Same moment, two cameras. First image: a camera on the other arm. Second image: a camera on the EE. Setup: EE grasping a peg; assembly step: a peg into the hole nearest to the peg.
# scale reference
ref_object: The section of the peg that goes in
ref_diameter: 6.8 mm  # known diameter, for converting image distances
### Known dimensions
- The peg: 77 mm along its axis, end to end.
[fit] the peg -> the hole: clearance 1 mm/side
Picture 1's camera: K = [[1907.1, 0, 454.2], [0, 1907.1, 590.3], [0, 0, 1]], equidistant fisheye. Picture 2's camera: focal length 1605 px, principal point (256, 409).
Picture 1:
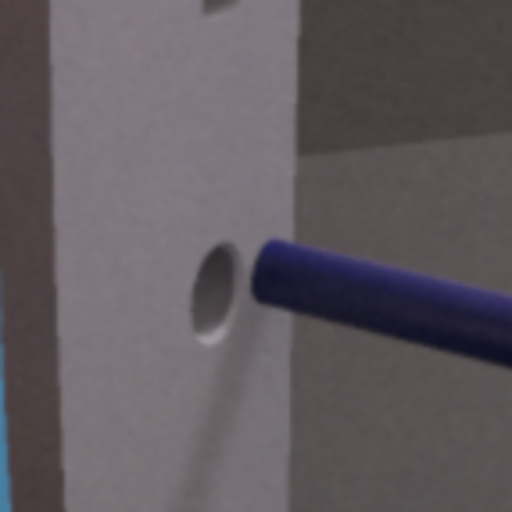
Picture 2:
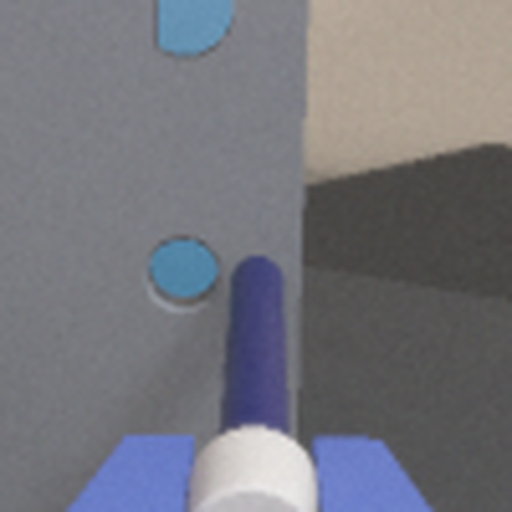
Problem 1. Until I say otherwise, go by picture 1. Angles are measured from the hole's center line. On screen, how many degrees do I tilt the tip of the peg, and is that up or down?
2°, down
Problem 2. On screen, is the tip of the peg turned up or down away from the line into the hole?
up
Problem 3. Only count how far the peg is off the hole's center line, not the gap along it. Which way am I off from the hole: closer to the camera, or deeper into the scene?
Deeper into the scene.
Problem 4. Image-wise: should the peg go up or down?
Down
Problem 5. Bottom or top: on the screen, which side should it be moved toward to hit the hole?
bottom
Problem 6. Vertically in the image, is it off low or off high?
High
